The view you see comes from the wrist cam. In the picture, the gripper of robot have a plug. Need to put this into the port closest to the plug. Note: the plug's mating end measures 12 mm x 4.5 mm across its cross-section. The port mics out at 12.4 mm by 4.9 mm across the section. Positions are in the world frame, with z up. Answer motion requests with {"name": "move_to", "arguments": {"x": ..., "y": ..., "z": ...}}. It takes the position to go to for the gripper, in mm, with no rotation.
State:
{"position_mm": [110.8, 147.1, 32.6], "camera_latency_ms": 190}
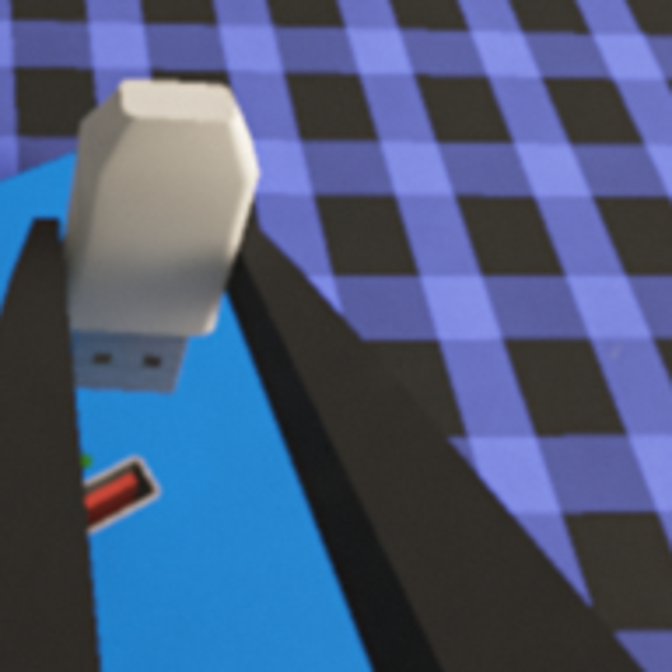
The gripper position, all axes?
[110.8, 147.1, 32.6]
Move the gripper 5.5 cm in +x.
{"name": "move_to", "arguments": {"x": 165.8, "y": 147.1, "z": 32.6}}
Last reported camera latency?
190 ms
